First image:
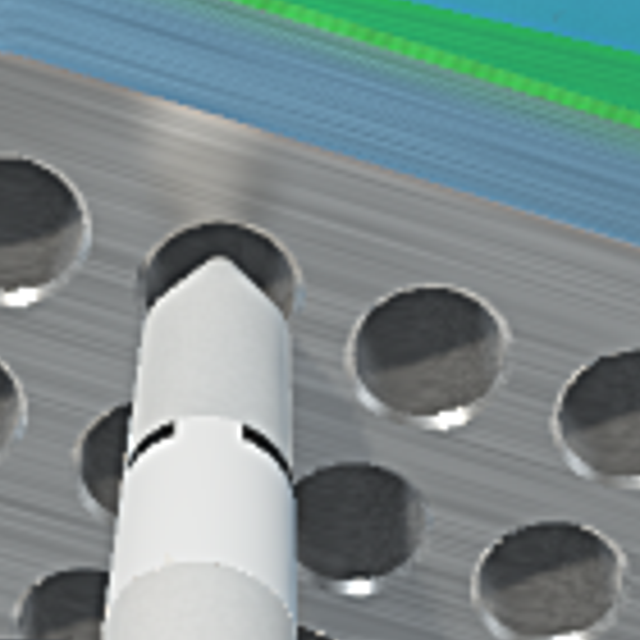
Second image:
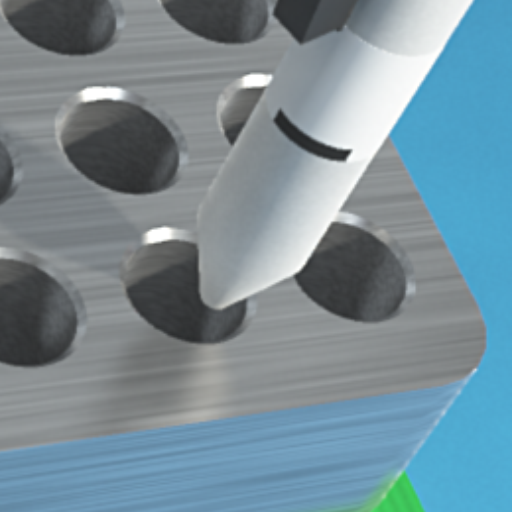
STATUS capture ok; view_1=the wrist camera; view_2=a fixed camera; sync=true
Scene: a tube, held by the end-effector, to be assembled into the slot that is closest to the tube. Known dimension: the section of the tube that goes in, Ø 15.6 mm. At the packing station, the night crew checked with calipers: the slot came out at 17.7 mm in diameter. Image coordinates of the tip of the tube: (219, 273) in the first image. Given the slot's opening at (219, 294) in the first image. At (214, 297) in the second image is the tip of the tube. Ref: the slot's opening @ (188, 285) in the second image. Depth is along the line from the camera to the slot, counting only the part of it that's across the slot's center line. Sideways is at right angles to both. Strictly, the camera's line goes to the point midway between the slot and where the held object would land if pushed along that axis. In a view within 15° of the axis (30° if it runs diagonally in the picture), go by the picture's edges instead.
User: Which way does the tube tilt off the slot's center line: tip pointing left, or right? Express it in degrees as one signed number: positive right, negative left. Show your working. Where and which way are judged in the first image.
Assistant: Tip at (219, 273)
50 mm back along its center line: (202, 585)
If it were straight, that would be at (224, 591)
The difference has a component of 21.8 px left
At about 11.87 px/mm, that's 21.8 / 11.87 = 1.8 mm
Its tail end leans asin(1.8 / 50) = 2° that way, so its tip points right
Answer: 2
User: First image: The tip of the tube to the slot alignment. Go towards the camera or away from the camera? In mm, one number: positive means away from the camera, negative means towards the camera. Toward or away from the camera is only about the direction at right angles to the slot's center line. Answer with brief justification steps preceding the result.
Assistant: The first image: tip at (219, 273), slot at (219, 294)
The second image: tip at (214, 297), slot at (188, 285)
Let g be the gap along the axis, d the offset away from the first image's camera, and s the offset to the right in the first image
s ≈ 0.0 mm
In the first image it looks -2.3 mm out along the axis: 0.53 g + 0.85 d = -2.3
In the second image it looks 3.8 mm across the axis (right is positive): -0.89 d - 0.45 s = 3.8
Solving: g = 2.5 mm, d = -4.3 mm
Answer: 4.3
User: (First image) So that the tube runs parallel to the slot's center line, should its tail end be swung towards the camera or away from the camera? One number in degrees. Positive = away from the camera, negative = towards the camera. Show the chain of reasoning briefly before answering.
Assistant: If it were straight, the tube would be seen about 32° from end-on
It's seen about 31° from end-on
Its tail end leans 32 - 31 = 1° towards the camera, so its tip points away from the camera
Answer: 1
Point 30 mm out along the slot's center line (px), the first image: (222, 462)
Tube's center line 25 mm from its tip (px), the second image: (285, 178)
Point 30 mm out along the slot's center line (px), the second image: (265, 142)
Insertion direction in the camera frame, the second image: [-0.28, 0.56, 0.78]
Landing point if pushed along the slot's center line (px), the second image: (208, 308)
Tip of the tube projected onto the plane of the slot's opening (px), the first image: (219, 262)
